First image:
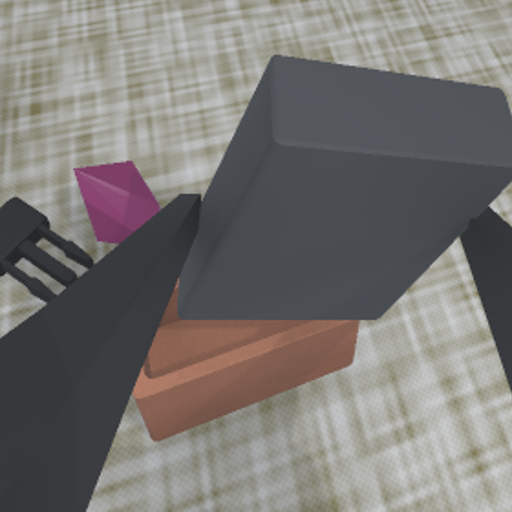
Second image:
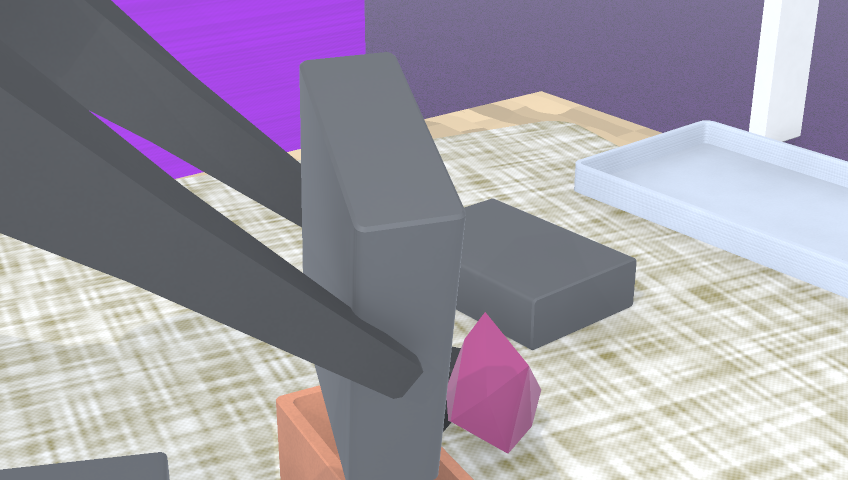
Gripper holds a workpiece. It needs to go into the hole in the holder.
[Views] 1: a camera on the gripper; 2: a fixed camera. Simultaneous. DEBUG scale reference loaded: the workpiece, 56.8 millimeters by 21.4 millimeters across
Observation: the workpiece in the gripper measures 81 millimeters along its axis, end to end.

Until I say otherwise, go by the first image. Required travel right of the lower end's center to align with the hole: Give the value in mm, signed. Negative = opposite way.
-11.7
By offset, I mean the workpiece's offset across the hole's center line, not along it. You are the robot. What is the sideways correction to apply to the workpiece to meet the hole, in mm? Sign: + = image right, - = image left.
-11.7 mm
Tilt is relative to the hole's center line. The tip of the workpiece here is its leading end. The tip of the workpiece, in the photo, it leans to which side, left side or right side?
left
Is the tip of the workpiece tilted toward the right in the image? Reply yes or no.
no
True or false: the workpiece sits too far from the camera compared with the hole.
False
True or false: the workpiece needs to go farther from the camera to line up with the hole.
True
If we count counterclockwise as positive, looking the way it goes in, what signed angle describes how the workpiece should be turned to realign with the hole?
12.4°
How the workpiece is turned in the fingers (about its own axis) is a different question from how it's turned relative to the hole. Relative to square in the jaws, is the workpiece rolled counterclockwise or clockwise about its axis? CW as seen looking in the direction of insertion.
counterclockwise
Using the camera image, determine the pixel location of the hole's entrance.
[242, 304]
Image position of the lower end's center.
[283, 280]
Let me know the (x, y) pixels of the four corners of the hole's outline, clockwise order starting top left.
[135, 301], [325, 239], [348, 308], [145, 382]
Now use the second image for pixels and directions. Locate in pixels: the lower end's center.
[367, 396]
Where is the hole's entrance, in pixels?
[372, 440]
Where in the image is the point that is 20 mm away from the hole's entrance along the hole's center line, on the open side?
[371, 374]
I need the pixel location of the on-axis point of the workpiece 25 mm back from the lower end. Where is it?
[369, 325]
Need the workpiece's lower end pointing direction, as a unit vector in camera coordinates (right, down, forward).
[-0.06, 0.74, 0.67]
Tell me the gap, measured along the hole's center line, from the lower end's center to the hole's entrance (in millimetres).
21.3
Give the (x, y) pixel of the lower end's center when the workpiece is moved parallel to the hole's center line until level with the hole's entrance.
[368, 468]
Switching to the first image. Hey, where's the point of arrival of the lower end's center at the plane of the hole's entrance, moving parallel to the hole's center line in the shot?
[283, 312]
